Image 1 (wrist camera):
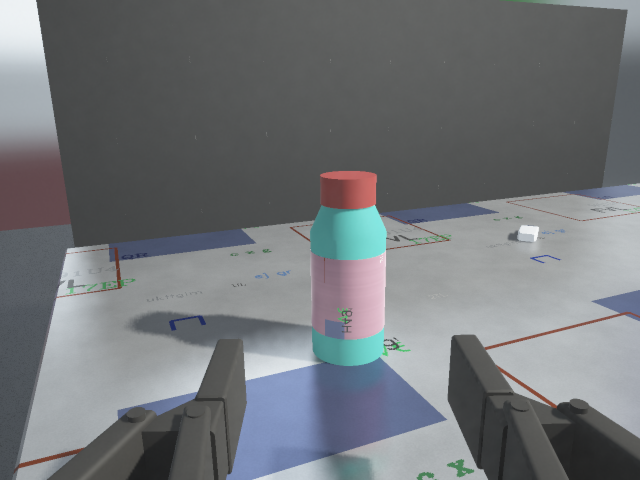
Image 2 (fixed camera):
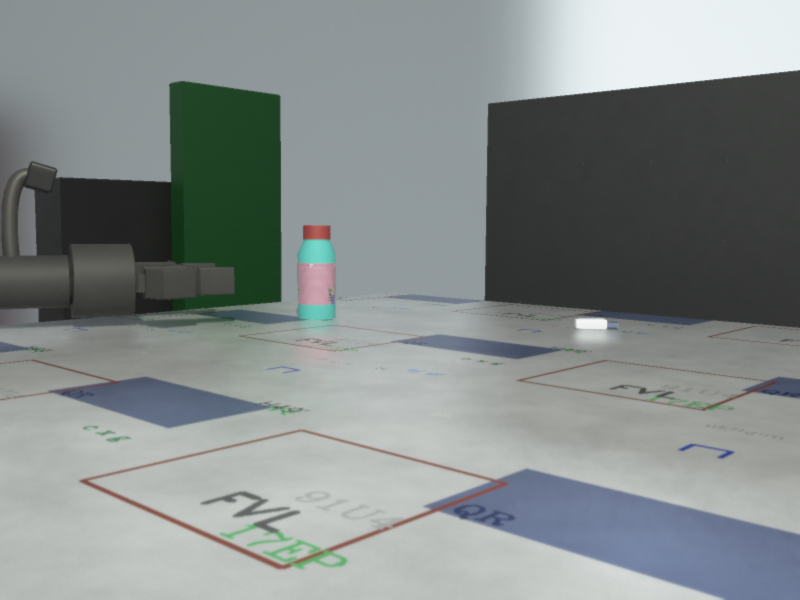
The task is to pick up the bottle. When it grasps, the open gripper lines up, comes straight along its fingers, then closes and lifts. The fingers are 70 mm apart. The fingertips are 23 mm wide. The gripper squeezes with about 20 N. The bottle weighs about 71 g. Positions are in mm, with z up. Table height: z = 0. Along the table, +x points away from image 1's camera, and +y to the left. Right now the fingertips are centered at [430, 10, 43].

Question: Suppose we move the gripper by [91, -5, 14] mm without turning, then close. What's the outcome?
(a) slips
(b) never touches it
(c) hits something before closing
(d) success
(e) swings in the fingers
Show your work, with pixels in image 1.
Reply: Open fingertips: [278, 253] and [415, 251]
Their height above the table: 57 mm
Way in: clear.
The fingers overlap it by 14 mm from their tips.
Width at the pads: 36 mm
Once gripped, the pads press on it about 15° from head-on.
Weight: about 71 g
Center of mass: [347, 274]
The pads can hold that.
Answer: d
